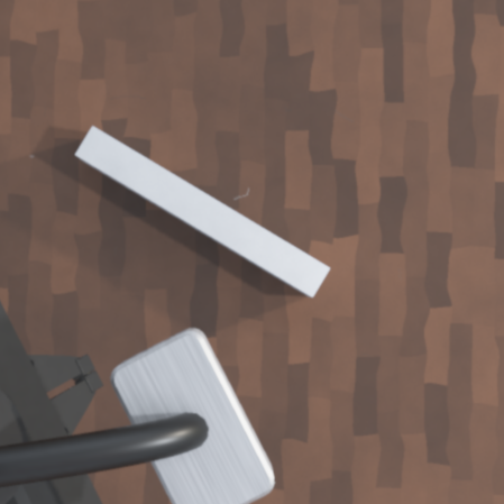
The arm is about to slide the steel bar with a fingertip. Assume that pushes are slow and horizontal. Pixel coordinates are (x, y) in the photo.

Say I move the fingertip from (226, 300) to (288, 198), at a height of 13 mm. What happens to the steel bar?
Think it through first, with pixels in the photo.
In the photo, it goes mostly up.
The center of mass is at (203, 213).
The push's line passes right of the center of mass.
Pushing up, right of the center of mass, turns it counterclockwise.
Answer: It slides, and turns counterclockwise by about 30° (seen from above).
